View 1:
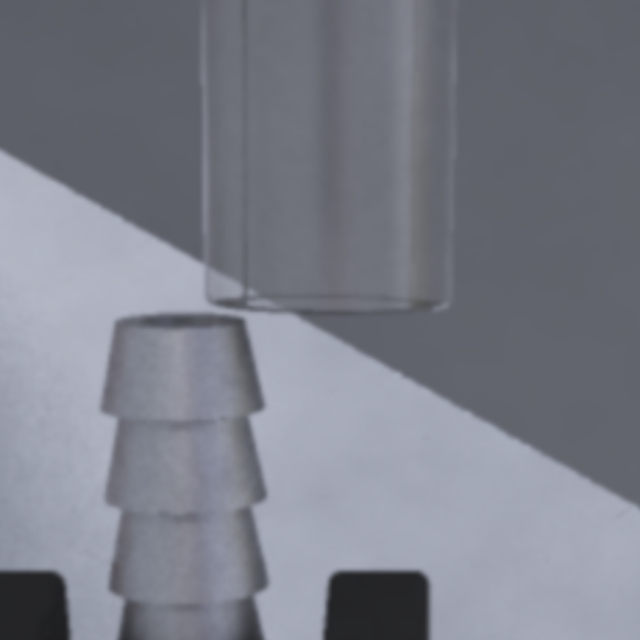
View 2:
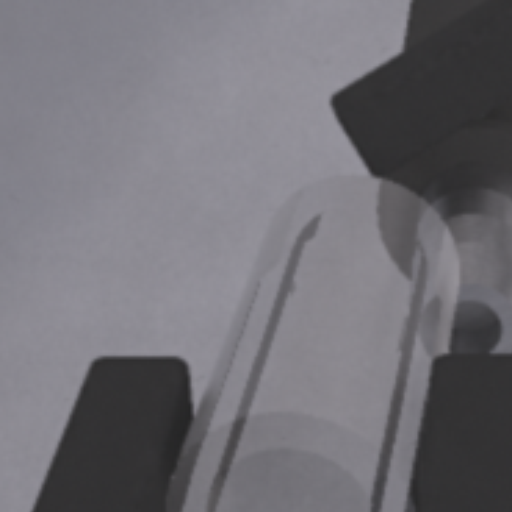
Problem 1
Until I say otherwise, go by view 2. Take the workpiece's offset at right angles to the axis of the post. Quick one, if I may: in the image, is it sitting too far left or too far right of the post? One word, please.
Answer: left

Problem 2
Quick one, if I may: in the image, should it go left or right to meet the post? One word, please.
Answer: right

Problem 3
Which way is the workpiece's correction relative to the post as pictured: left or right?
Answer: Right

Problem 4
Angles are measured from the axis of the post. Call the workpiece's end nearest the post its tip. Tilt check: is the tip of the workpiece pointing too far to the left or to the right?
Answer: right

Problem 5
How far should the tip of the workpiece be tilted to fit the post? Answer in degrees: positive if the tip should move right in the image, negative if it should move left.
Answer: -2°

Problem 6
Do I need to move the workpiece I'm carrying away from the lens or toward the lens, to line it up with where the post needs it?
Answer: I need to move it away from the lens.

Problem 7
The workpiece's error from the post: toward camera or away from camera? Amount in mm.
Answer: Toward camera, 4.3 mm.

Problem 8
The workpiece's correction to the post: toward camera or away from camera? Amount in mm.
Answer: Away from camera, 4.3 mm.
